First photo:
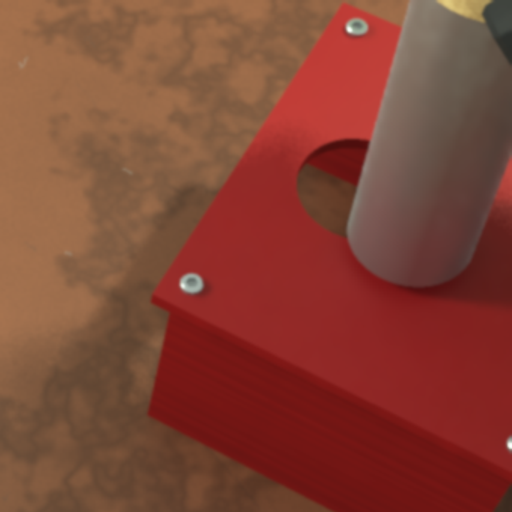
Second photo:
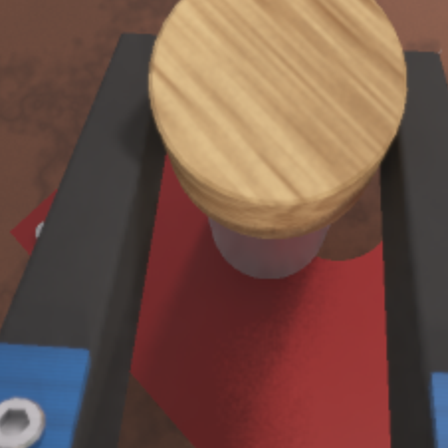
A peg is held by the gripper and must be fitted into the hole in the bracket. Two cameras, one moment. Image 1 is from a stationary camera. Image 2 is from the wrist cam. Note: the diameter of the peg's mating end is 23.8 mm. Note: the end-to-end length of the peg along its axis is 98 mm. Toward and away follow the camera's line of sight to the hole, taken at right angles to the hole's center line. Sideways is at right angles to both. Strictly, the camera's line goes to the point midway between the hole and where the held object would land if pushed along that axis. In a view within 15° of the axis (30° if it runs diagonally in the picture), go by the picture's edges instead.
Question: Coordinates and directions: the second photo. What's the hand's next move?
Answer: Swing the peg's back end 3° left, pivoting on its tip. Move the peg 14 mm right and 4 mm up in the image. Then slide it straight in.
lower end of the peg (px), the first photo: (410, 235)
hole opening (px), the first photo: (359, 188)
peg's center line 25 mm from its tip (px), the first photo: (438, 152)
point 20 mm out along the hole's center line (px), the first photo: (382, 125)
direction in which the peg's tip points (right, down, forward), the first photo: [0.06, 0.53, 0.84]
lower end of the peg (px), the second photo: (269, 219)
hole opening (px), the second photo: (337, 200)
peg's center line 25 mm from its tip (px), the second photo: (270, 196)
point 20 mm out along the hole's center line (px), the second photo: (340, 182)
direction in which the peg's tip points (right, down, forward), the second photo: [-0.01, 0.35, 0.94]
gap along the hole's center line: 2 mm
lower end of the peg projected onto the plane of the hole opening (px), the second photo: (269, 221)
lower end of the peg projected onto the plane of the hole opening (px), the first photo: (408, 242)
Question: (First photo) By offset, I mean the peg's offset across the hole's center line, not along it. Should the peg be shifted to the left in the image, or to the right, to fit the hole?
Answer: It should be shifted to the left.
